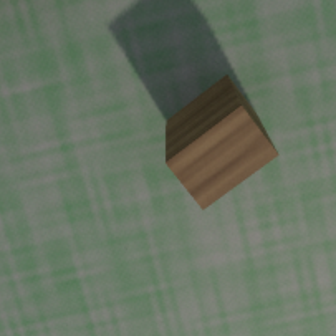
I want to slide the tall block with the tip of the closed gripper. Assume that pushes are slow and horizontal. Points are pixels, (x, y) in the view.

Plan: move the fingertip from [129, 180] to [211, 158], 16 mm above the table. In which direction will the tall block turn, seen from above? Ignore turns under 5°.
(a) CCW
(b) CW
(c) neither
a
